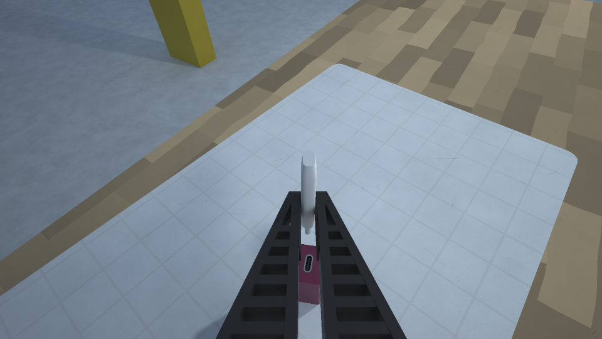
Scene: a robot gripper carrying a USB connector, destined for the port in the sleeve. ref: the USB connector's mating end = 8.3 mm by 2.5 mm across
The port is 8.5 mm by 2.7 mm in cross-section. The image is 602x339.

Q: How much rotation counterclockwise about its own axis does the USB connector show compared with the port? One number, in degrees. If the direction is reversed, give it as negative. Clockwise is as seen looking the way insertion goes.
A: 10

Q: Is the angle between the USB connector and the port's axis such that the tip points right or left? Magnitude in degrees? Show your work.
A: Tip at [307, 226]
30 mm back along its center line: [308, 187]
If it were straight, that would be at [305, 186]
The difference has a component of 2.7 px right
At about 2.58 px/mm, that's 2.7 / 2.58 = 1.0 mm
Its top leans asin(1.0 / 30) = 2° that way, so its tip points left
Answer: left, 2 degrees

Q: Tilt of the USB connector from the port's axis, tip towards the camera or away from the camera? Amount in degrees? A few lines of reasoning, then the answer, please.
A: If it were straight, the USB connector would be seen about 31° from end-on
It's seen about 30° from end-on
Its top leans 31 - 30 = 1° towards the camera, so its tip points away from the camera
Answer: away, 1 degree

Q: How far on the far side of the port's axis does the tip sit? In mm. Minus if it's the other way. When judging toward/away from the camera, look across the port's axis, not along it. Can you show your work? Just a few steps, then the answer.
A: Tip at [307, 226], port at [308, 263]
Gap along the axis ≈ 28.5 mm
Pushed straight in, it lands at [308, 254]
Its miss has a component of 8.8 px away from the camera
Scale that way ≈ 1.78 px/mm
Offset = 8.8 / 1.78 = 4.9 mm
Answer: 4.9

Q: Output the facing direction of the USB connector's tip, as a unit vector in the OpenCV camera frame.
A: [0.00, 0.65, 0.76]

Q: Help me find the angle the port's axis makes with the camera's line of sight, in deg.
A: 24 degrees

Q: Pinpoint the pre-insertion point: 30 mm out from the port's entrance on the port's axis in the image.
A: [306, 234]
